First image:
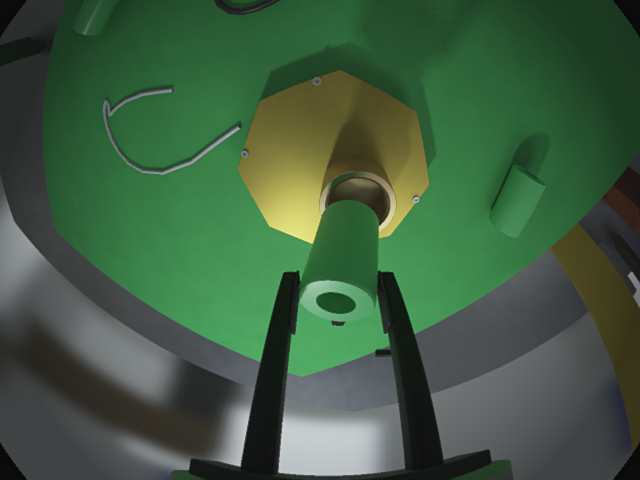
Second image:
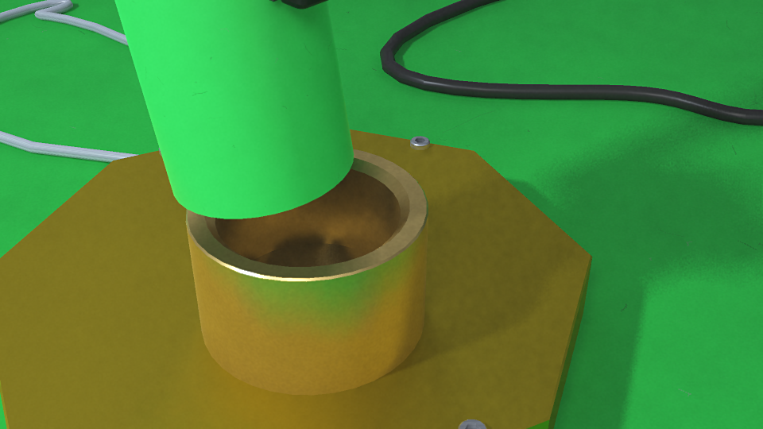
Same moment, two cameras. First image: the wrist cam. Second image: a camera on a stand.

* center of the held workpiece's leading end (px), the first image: (349, 224)
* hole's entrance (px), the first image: (358, 207)
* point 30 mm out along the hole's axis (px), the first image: (360, 234)
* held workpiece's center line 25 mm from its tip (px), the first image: (345, 252)
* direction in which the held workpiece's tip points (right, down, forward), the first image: [0.20, -0.67, 0.71]
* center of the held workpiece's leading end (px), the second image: (263, 167)
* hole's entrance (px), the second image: (307, 204)
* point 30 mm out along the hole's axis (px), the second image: (301, 80)
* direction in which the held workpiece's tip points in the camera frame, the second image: [0.13, 0.83, 0.54]
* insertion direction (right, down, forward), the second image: [0.00, 0.83, 0.56]
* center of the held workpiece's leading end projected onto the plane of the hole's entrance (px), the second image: (266, 210)
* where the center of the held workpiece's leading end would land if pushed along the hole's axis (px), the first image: (349, 215)
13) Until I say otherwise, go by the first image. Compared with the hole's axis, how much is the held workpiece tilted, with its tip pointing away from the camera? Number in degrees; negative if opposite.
-3.1
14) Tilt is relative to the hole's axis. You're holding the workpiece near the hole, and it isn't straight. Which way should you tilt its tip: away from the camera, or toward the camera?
away
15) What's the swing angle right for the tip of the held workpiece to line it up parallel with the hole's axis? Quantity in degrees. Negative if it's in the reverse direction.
-7.1
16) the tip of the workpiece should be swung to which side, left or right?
left
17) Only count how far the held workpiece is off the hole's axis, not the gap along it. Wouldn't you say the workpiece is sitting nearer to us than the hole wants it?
No
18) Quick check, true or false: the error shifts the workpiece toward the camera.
False
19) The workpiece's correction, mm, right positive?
6.3 mm
